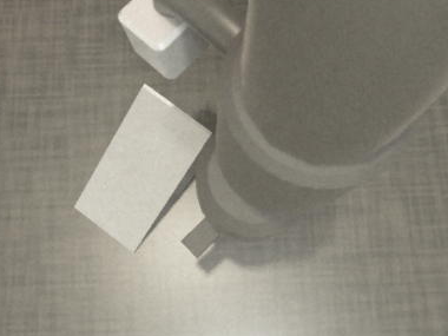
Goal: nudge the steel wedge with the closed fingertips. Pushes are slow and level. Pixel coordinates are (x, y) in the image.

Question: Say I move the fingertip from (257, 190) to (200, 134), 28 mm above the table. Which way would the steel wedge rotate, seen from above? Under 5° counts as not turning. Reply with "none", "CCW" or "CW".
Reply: CCW
